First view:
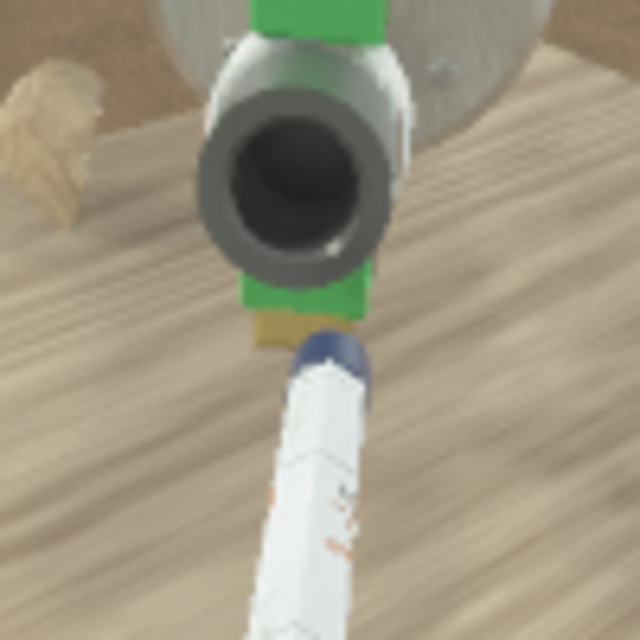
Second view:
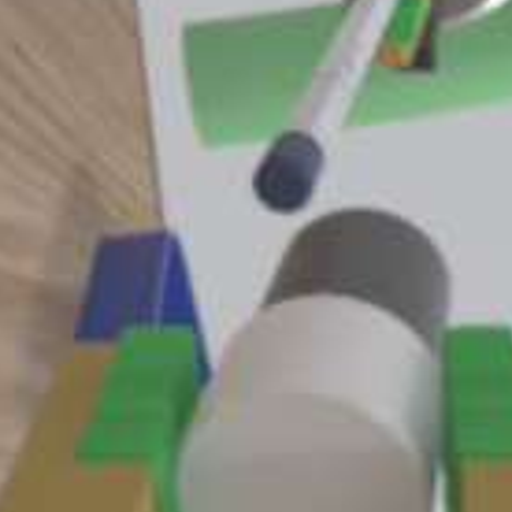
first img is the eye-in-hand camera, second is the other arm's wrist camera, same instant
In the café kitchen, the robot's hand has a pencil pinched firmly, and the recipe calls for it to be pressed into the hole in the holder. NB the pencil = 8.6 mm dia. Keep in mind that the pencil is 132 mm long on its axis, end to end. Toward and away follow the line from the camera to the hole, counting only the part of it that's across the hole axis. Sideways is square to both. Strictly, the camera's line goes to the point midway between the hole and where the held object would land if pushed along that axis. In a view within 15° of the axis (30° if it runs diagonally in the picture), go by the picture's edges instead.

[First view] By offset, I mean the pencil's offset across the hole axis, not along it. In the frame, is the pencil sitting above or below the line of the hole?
Below

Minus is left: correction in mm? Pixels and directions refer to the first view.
-4.4 mm

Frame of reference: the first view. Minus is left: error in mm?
4.4 mm
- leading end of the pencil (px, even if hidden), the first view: (331, 367)
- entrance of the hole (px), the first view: (294, 190)
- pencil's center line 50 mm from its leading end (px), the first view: (312, 521)
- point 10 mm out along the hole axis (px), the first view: (289, 209)
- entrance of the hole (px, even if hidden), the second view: (363, 290)
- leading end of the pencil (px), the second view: (281, 187)
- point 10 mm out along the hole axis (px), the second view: (373, 259)
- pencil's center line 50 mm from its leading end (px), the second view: (333, 84)
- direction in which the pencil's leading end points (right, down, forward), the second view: [-0.08, 0.49, -0.87]
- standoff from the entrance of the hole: 2.04 cm
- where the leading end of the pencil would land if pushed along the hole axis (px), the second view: (252, 244)
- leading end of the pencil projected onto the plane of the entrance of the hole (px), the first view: (338, 318)

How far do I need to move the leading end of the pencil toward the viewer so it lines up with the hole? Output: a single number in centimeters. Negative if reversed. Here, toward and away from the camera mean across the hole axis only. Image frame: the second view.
-0.01

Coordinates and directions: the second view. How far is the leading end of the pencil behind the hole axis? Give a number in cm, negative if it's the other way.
-0.01

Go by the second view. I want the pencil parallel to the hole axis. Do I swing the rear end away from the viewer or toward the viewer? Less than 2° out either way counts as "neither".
neither
